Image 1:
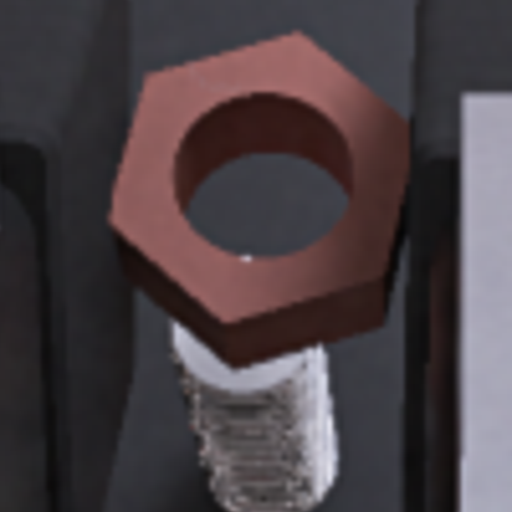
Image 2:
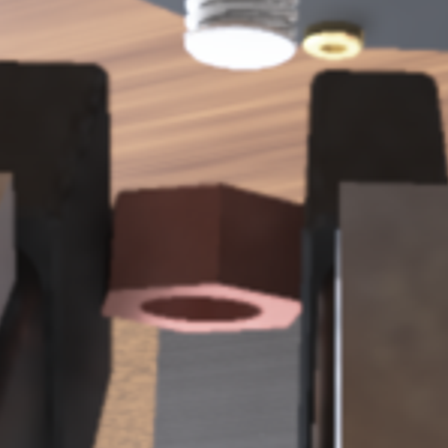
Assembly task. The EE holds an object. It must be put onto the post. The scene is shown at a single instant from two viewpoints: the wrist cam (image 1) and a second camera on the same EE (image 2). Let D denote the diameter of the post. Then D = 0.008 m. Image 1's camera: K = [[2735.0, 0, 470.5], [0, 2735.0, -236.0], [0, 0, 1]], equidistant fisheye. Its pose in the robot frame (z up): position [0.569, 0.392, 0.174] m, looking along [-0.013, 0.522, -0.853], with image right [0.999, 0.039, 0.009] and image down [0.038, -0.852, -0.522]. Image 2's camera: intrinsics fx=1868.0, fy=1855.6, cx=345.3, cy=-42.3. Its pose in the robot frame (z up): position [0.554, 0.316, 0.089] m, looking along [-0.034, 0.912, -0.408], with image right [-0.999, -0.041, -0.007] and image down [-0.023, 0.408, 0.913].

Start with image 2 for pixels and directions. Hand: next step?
Move the object 2.0 mm right and 0.7 mm closer to the camera. Then slide it straight on.
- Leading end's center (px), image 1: [269, 231]
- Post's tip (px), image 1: [242, 325]
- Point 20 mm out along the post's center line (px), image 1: [213, 174]
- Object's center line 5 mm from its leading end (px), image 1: [264, 190]
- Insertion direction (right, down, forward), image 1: [-0.01, 0.52, 0.85]
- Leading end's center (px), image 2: [206, 210]
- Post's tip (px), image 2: [241, 49]
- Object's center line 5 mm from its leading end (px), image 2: [202, 283]
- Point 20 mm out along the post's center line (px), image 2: [232, 330]
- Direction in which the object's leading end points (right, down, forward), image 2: [0.02, -0.92, 0.39]
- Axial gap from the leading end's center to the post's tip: 11.6 mm
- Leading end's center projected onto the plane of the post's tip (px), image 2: [212, 51]
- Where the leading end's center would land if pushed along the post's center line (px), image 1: [282, 315]
